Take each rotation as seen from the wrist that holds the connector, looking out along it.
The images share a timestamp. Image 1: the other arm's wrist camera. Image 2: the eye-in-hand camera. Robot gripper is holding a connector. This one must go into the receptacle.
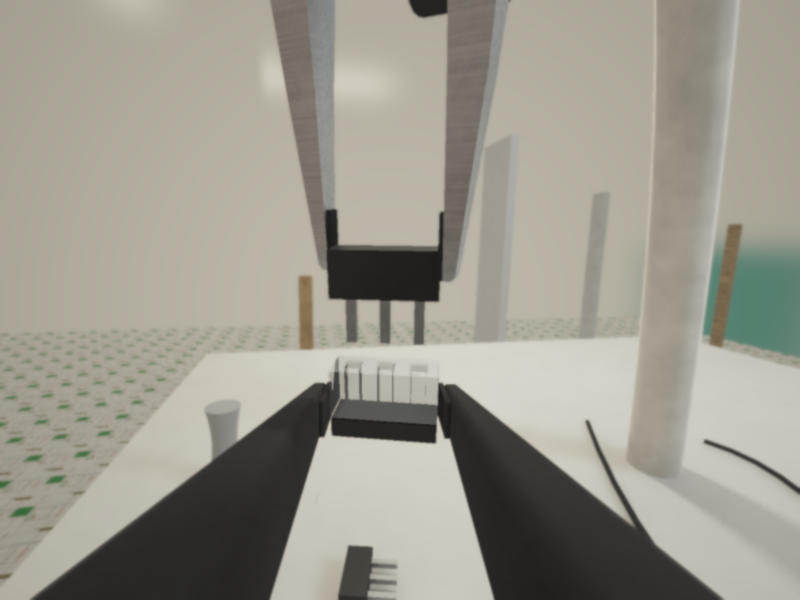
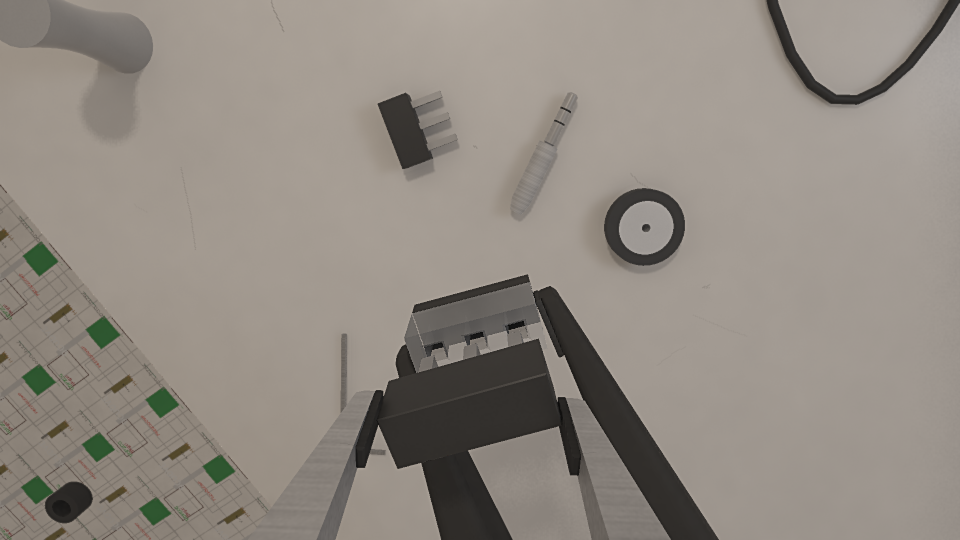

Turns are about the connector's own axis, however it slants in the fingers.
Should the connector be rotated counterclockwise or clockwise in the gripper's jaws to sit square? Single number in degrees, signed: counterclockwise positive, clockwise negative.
-20
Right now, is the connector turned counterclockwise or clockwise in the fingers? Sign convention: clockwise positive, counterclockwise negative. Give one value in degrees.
-20
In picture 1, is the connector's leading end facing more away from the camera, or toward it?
away
